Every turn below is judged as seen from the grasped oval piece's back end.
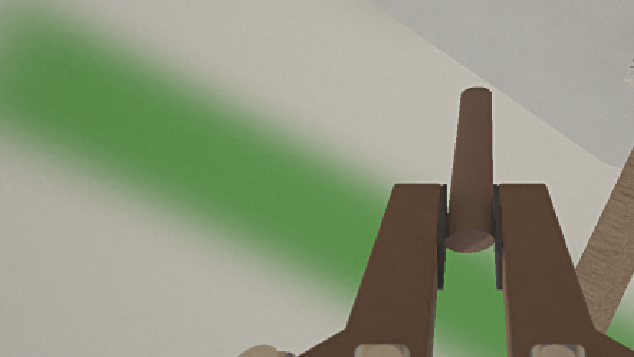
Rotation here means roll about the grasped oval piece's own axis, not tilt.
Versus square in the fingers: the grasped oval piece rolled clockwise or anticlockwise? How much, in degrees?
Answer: anticlockwise, 5°
